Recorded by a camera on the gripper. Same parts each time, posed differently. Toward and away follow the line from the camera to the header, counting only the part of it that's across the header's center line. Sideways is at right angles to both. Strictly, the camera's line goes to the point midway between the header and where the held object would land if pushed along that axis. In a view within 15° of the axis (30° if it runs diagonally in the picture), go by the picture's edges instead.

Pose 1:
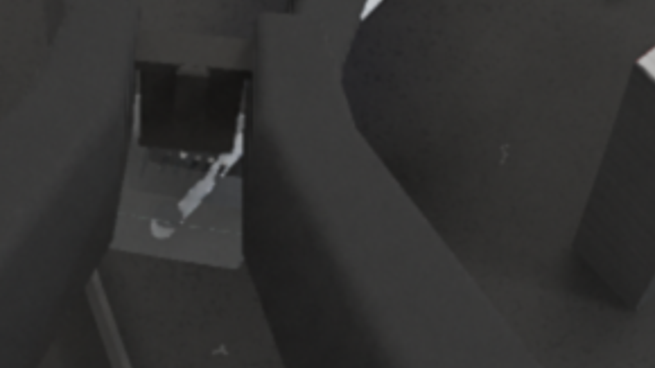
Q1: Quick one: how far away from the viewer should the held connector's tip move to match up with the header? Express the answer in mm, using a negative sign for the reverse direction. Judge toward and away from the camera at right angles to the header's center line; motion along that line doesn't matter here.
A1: 0.0
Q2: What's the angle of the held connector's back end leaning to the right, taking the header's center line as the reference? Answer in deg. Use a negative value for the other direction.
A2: -11
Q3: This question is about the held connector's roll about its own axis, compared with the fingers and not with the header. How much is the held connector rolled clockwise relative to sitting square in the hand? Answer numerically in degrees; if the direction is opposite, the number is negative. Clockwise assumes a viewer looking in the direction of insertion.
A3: 0
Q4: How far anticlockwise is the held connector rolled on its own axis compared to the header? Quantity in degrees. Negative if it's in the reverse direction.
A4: 1

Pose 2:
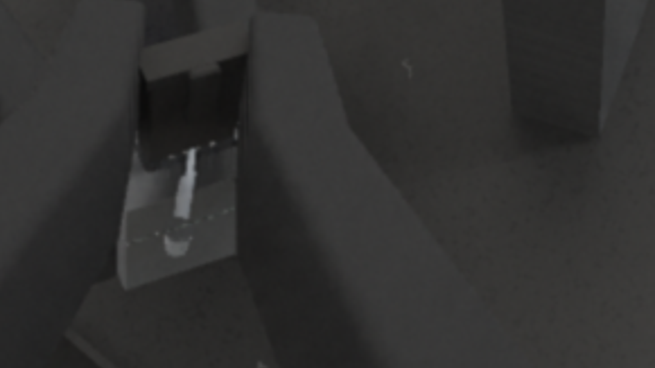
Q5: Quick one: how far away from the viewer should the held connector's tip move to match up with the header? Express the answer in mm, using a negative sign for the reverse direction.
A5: 0.0
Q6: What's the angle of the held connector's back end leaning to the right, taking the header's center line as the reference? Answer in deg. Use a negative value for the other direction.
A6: 0
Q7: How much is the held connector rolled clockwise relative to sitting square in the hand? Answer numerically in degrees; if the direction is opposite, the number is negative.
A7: -26
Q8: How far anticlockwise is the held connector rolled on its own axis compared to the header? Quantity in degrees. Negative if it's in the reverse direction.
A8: 0

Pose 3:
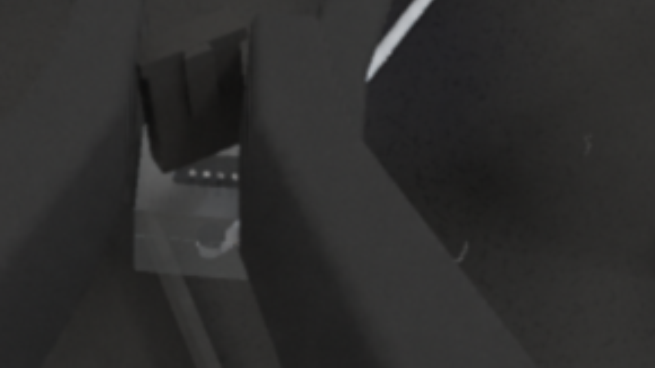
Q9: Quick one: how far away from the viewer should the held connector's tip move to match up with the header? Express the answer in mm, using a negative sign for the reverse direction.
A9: 1.0
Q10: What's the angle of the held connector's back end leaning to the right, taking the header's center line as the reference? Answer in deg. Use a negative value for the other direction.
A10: -10
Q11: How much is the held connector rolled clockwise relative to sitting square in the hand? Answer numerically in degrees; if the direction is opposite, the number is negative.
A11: -29
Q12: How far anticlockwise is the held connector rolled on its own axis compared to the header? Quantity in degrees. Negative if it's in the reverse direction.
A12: 30

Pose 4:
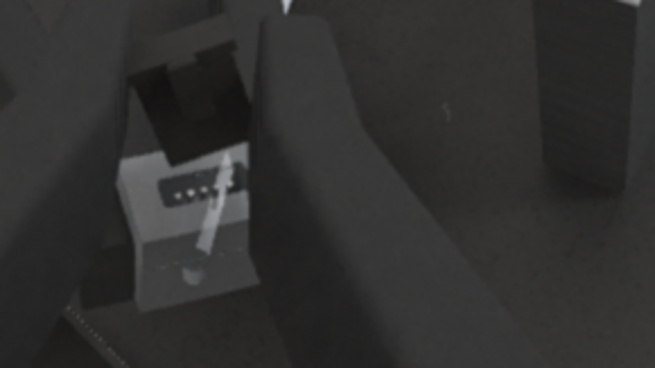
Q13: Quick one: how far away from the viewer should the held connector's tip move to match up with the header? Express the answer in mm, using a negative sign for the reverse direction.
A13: 2.7
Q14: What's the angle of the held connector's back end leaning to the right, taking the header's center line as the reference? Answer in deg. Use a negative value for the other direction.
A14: -18
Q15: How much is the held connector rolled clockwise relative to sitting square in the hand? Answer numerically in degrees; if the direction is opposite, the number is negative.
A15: -17
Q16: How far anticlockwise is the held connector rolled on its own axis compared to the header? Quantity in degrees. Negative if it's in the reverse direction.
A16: -3

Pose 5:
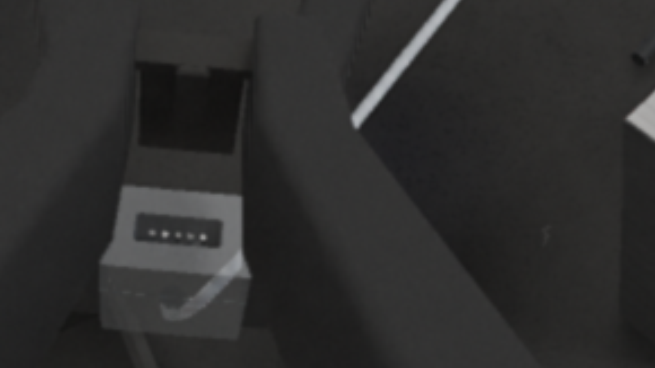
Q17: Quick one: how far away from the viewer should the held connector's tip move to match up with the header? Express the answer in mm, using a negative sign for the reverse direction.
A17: 0.0
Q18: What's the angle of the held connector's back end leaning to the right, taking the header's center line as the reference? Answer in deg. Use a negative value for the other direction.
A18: 0
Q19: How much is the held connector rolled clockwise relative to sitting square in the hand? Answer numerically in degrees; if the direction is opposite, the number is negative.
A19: 0
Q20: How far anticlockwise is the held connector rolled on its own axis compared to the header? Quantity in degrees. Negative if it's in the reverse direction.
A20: 0

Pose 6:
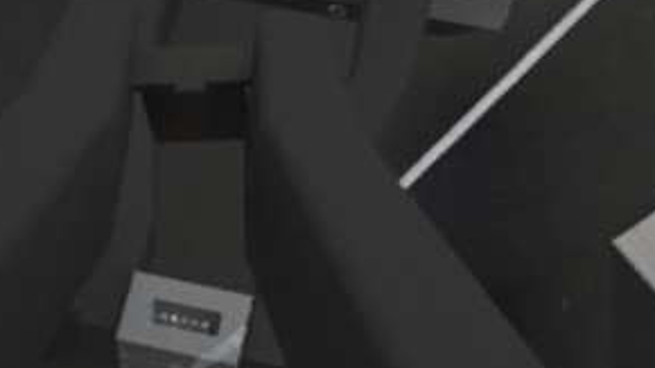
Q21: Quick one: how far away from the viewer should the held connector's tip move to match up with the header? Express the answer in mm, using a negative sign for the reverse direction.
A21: -0.5
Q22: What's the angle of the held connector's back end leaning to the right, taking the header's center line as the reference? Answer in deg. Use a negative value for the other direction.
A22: -5
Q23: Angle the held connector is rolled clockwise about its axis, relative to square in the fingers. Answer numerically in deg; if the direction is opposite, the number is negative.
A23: -5
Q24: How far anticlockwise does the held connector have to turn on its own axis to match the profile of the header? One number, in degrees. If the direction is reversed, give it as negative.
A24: -13

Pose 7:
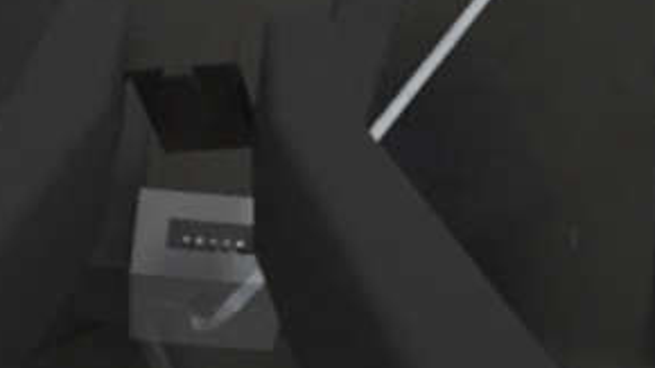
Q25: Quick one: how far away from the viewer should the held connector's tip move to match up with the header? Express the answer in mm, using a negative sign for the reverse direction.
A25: -5.0
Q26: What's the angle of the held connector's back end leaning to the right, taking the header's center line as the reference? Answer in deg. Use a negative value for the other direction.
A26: -16
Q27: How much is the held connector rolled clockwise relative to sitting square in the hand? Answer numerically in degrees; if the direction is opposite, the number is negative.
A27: 0
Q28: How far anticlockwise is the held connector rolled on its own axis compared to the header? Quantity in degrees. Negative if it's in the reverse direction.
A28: 0
